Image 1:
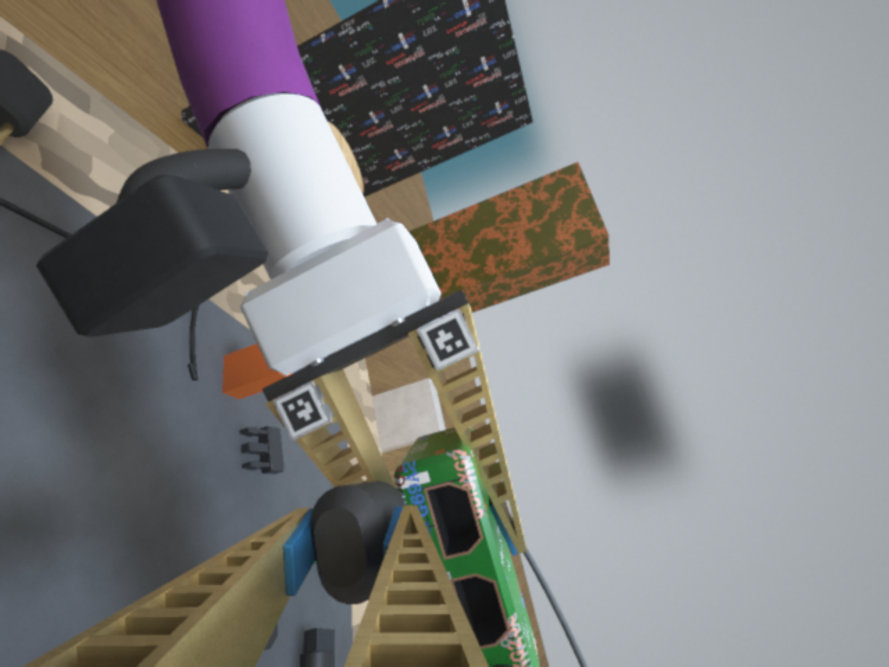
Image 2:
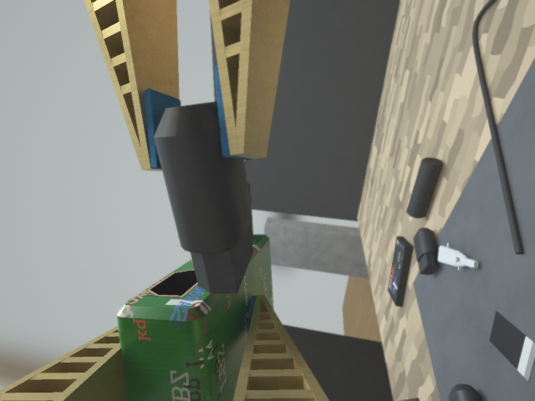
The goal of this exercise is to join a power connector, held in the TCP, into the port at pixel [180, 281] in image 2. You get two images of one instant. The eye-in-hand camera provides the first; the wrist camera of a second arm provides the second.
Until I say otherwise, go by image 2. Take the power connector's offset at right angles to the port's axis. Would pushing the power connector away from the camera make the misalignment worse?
No

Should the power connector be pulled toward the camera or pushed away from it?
pushed

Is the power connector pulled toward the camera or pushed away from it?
pulled

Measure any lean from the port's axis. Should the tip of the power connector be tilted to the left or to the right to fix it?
The tip should be tilted to the left.

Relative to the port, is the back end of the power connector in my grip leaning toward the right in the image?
No

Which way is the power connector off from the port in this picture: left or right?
right

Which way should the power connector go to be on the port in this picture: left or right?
left

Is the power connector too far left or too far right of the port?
right

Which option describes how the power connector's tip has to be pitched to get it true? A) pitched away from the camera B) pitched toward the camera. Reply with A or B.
B

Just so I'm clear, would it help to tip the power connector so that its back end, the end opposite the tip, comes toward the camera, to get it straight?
No

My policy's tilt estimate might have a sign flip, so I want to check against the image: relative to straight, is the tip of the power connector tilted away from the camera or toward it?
The tip is tilted away from the camera.
